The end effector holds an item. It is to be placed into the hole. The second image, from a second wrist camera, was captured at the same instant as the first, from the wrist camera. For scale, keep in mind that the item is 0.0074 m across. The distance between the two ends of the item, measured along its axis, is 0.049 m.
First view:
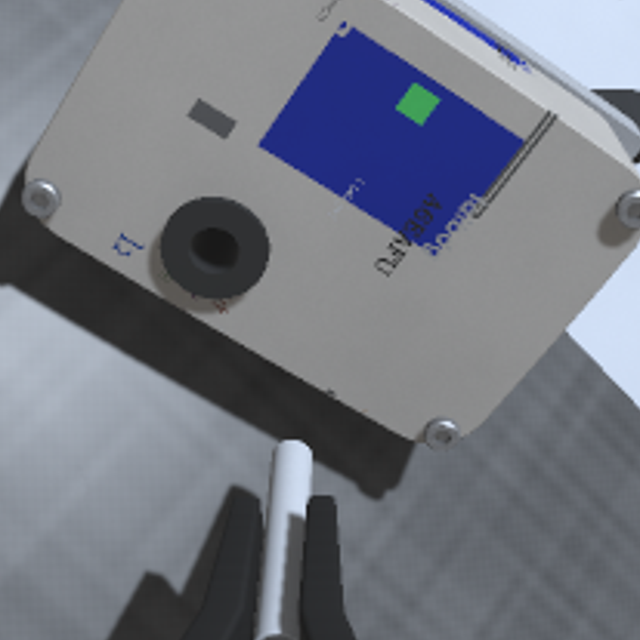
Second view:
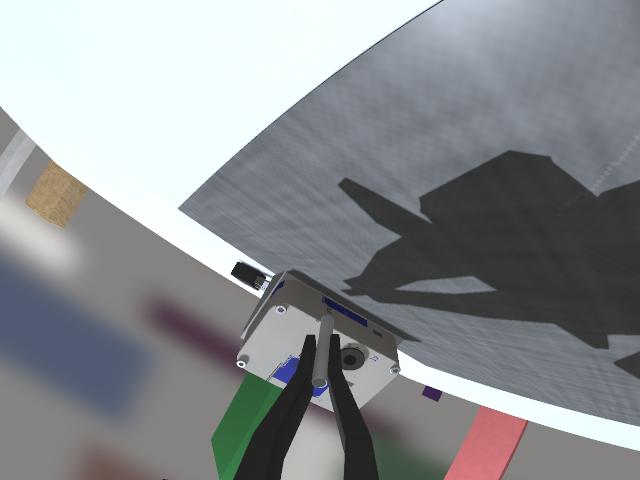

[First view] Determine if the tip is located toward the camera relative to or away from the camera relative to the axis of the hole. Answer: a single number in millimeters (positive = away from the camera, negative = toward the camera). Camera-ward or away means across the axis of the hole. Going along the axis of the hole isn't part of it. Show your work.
The first view: tip at [292, 456], hole at [214, 251]
The second view: tip at [327, 320], hole at [349, 360]
Let g be the gap along the axis, d the offset away from the first view's camera, and s the offset to the right in the first view
s ≈ 20.0 mm
In the first view it looks 32.3 mm out along the axis: 0.45 g + 0.89 d - 0.1 s = 32.3
In the second view it looks -22.6 mm out along the axis: 0.68 g - 0.72 d - 0.15 s = -22.6
Solving: g = 7.8 mm, d = 34.6 mm
Answer: +34.6
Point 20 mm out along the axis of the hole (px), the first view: [198, 306]
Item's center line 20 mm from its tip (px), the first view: [286, 525]
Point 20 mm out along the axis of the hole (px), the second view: [349, 382]
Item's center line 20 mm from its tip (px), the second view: [324, 342]
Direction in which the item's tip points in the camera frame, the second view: [0.09, -0.40, 0.91]
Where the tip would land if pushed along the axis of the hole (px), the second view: [328, 312]
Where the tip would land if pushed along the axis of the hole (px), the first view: [294, 431]
